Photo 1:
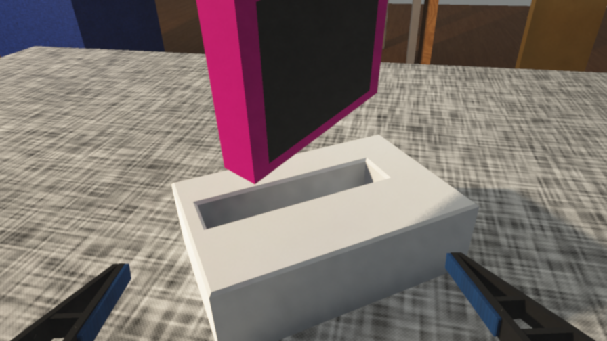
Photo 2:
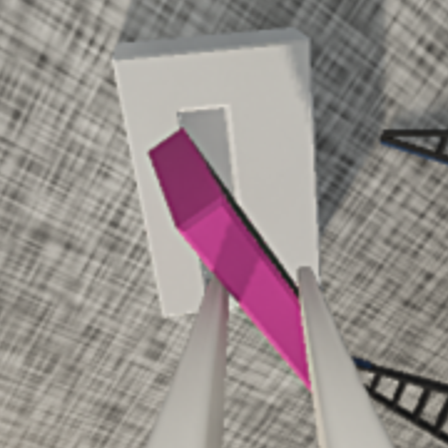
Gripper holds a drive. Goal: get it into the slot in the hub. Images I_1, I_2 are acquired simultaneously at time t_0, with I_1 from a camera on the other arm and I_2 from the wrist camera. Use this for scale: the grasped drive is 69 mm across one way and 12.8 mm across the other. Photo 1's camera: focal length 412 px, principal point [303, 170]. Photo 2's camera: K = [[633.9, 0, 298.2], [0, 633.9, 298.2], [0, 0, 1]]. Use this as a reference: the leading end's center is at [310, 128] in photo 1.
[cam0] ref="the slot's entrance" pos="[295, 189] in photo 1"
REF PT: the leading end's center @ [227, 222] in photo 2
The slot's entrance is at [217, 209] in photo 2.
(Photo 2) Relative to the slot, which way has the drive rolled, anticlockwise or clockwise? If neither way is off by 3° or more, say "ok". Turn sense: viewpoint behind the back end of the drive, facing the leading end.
Anticlockwise
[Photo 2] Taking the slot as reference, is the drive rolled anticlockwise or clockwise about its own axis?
Anticlockwise
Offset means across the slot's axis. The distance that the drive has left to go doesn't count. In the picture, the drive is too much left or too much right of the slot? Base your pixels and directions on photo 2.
Too much right
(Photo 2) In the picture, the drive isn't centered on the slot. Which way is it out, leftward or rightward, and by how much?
Rightward, 3 mm
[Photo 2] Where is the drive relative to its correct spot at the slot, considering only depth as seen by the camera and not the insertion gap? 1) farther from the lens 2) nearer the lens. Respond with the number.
2
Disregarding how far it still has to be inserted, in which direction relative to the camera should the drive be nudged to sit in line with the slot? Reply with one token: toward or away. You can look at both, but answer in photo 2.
away
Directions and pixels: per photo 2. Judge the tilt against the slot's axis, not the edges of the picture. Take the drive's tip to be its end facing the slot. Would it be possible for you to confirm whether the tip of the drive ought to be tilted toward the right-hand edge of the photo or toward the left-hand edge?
It ought to be tilted toward the right-hand edge.
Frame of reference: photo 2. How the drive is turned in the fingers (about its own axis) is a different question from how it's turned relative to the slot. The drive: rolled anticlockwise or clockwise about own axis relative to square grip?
Anticlockwise
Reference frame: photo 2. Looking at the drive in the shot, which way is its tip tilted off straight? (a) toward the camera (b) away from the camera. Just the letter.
a
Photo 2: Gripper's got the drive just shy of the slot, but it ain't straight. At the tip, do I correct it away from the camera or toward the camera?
Away
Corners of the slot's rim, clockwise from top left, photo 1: [196, 202], [365, 159], [386, 176], [206, 227]
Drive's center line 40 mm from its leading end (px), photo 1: [310, 12]
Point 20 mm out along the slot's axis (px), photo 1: [293, 142]
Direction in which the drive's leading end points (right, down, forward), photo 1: [0.01, 0.78, 0.63]
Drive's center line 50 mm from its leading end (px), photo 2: [270, 300]
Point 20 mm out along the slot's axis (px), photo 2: [221, 232]
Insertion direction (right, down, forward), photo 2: [-0.19, -0.49, 0.85]
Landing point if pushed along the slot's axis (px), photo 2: [221, 194]
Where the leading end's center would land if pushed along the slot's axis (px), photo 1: [311, 188]
